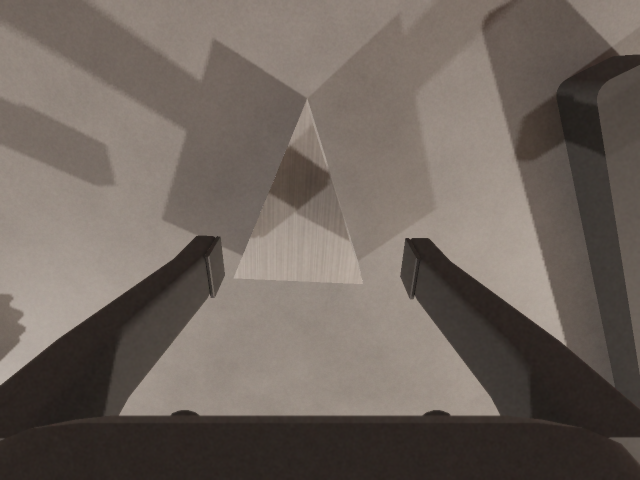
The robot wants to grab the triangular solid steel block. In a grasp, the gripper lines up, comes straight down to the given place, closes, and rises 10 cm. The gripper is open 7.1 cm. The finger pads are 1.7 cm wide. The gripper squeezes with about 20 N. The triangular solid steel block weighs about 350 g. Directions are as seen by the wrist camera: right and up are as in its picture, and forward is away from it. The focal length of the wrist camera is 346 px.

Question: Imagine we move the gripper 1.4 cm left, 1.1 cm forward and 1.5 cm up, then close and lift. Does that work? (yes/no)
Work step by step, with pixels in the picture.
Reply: Open fingertips: [197, 220] and [363, 222]
Their height above the table: 1.4 cm
Way in: clear.
The fingers overlap it by 0.7 cm from their tips.
Width at the pads: 4.4 cm
Once gripped, the pads press on it about 20° from head-on.
Weight: about 350 g
Center of mass: [301, 220], 0.1 cm horizontally from the middle of where it's gripped
The pads can hold that.
Answer: yes
